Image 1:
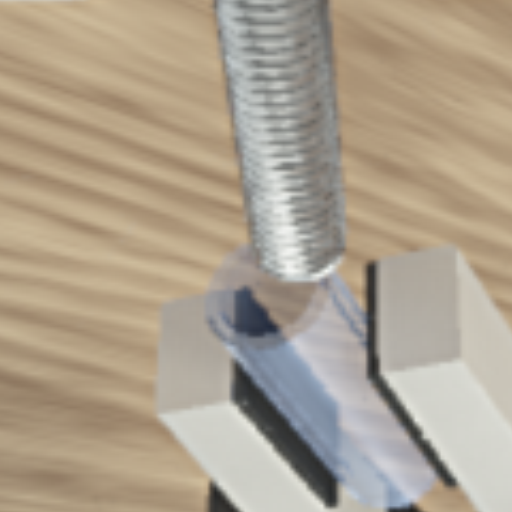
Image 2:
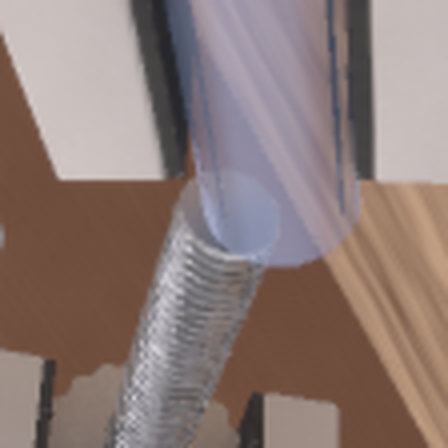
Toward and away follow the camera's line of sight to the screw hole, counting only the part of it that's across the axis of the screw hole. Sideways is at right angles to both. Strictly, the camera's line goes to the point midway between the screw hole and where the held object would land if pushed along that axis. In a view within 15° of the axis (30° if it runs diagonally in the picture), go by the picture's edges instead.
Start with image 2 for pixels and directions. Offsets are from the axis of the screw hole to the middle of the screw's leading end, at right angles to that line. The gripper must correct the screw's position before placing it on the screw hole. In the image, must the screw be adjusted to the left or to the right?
To the right
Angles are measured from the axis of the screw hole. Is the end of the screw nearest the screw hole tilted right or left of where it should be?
right
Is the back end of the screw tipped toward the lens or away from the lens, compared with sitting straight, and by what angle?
Away from the lens, 5°
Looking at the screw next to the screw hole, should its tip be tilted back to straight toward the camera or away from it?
Its tip should be tilted back away from the camera.
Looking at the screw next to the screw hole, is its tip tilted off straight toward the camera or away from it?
Its tip is tilted off toward the camera.
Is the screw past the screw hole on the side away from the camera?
Yes
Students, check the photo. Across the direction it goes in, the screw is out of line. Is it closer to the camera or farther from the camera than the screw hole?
Farther
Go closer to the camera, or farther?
Closer.
